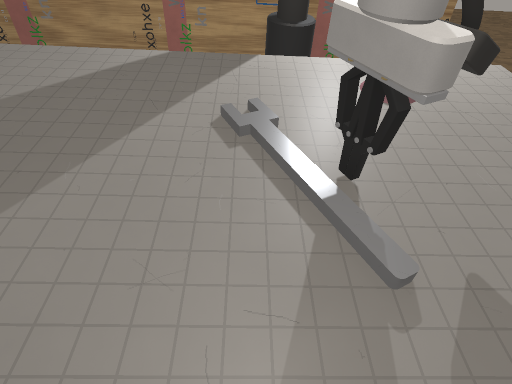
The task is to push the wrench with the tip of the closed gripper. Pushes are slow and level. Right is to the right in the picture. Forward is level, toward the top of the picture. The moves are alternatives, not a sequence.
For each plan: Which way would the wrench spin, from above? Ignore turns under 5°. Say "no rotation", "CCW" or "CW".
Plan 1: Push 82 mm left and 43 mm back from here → CW
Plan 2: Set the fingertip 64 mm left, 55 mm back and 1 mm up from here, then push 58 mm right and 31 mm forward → CCW
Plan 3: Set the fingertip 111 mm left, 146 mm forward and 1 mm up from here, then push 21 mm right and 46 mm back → no rotation
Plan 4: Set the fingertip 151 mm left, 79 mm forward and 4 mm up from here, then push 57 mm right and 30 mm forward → CW
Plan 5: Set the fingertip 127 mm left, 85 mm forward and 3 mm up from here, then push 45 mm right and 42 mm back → no rotation
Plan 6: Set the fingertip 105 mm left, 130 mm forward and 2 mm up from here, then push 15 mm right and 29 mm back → no rotation
